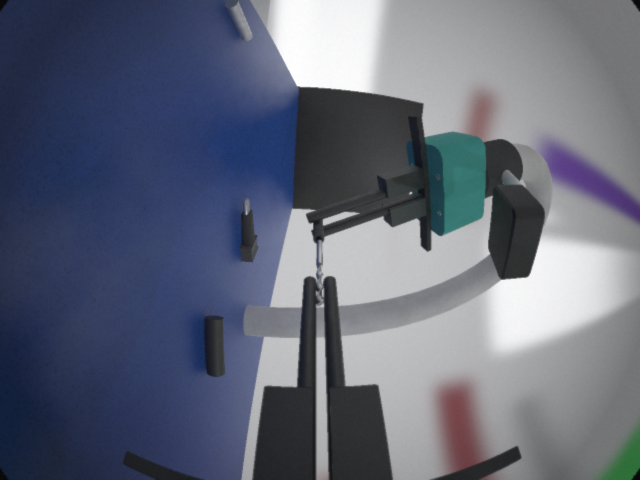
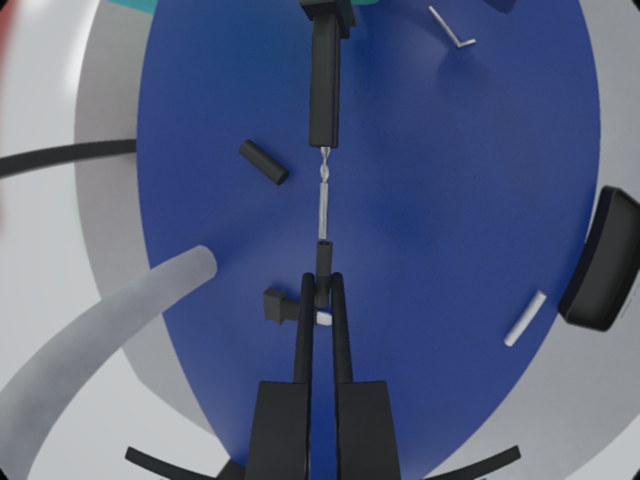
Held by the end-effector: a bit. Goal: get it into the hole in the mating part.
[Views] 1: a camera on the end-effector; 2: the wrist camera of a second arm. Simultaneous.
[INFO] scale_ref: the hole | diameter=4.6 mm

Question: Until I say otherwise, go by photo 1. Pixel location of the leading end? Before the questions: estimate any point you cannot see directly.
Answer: (319,242)
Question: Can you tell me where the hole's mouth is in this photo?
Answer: (318,239)
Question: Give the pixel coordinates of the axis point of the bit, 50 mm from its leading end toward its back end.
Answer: (319,287)
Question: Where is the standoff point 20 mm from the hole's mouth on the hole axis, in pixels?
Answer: (319,253)
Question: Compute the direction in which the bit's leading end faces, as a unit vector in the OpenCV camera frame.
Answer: [-0.01, -0.49, 0.87]
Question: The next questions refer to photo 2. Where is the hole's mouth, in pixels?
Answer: (324,243)
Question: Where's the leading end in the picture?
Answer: (322,238)
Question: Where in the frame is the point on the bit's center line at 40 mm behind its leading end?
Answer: (325,157)
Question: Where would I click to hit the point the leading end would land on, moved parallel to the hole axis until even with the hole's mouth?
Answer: (322,243)
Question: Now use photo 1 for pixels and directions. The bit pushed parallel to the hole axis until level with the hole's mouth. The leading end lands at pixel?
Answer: (319,240)
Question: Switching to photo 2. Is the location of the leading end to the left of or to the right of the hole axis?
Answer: Left
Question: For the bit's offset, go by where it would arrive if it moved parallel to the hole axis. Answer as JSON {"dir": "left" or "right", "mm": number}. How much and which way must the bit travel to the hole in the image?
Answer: {"dir": "right", "mm": 1.2}
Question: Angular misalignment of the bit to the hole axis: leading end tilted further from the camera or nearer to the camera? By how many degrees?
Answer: Nearer, 1°
